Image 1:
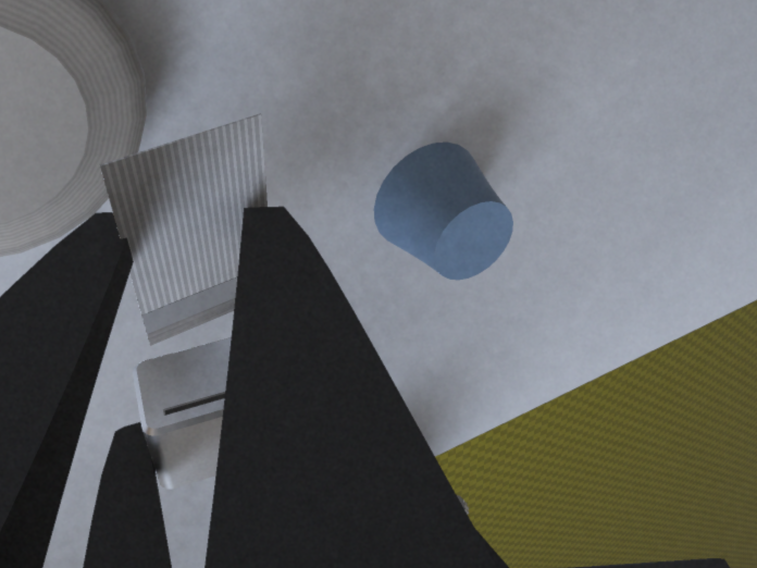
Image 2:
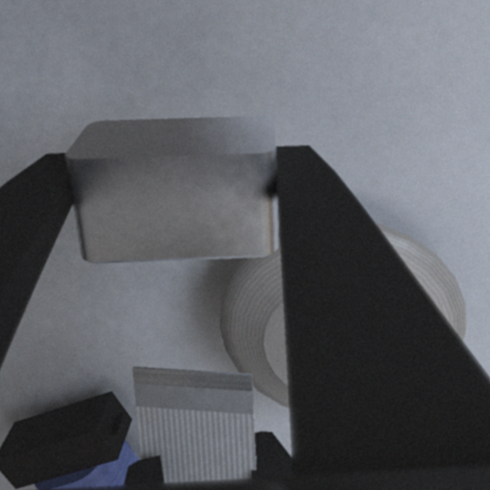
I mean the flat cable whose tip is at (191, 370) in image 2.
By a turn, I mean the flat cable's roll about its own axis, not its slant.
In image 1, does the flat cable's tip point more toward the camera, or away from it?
Away
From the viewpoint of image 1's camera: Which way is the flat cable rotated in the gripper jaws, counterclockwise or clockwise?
Counterclockwise
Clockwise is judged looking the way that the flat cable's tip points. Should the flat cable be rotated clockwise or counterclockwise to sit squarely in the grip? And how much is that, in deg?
Clockwise, 26°
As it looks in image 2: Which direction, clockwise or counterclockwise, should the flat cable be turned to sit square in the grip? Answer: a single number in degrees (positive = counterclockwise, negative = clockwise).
26
